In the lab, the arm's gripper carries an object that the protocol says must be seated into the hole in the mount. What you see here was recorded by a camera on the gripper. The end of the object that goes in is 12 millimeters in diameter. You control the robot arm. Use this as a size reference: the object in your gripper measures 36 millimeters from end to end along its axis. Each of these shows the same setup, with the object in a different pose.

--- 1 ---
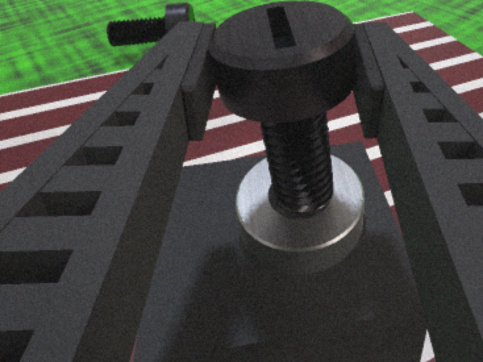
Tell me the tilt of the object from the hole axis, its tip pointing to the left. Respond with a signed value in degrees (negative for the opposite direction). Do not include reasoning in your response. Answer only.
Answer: -4

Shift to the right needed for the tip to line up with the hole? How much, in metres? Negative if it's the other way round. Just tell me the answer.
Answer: -0.0009

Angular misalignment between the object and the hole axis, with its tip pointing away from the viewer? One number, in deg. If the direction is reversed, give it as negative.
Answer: -1

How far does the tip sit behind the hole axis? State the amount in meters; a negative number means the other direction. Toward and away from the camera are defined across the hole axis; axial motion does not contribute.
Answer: -0.0013
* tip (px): (304,191)
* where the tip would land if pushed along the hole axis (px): (304,197)

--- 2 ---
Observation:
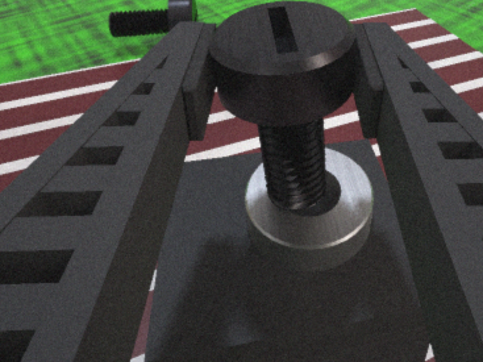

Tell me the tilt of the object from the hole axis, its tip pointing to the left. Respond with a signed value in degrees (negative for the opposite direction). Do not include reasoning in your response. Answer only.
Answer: -3

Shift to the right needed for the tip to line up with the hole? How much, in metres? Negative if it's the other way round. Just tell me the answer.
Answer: 0.0024

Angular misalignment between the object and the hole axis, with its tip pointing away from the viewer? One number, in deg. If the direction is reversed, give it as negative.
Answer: 0

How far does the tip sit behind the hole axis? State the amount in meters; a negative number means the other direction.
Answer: -0.0003
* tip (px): (297,188)
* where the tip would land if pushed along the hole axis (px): (297,191)

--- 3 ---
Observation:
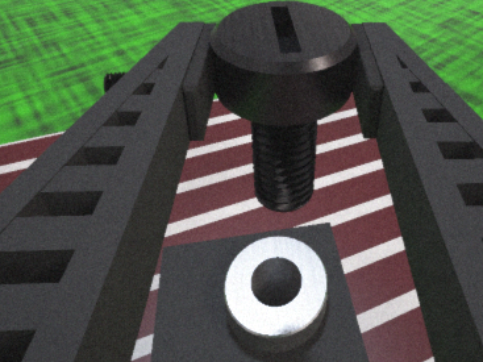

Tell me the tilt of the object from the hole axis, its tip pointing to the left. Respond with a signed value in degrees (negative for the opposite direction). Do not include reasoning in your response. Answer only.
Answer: 0

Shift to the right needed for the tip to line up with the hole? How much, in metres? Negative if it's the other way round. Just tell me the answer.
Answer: -0.0017

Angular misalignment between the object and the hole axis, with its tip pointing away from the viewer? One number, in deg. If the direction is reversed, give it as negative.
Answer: 0

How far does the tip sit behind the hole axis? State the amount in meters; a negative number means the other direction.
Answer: -0.0035
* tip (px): (284,189)
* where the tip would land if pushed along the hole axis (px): (283,294)

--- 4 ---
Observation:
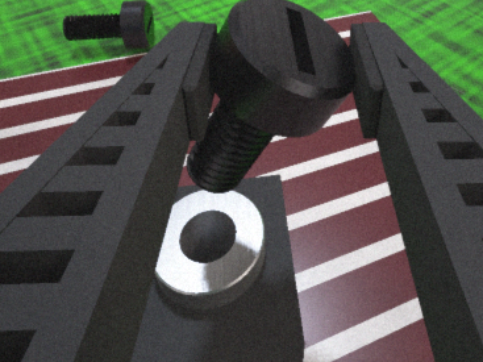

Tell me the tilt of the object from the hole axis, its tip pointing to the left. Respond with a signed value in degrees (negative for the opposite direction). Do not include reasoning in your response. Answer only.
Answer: 26

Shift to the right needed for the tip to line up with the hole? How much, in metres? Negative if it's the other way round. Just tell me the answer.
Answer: -0.0035

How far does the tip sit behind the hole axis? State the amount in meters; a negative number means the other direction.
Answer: 0.0002
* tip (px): (214,168)
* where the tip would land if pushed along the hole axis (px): (223,230)

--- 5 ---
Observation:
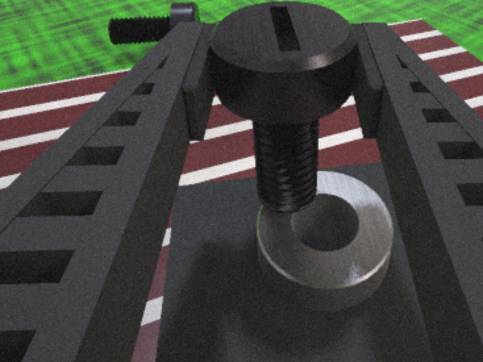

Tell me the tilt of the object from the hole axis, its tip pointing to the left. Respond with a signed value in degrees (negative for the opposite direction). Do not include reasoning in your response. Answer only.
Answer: -1

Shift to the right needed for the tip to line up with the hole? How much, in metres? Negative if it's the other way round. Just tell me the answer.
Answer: 0.0074

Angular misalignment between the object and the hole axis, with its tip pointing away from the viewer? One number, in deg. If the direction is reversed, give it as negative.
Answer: 0

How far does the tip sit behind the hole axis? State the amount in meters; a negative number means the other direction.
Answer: 0.0054
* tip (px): (287,190)
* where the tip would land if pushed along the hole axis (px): (287,196)
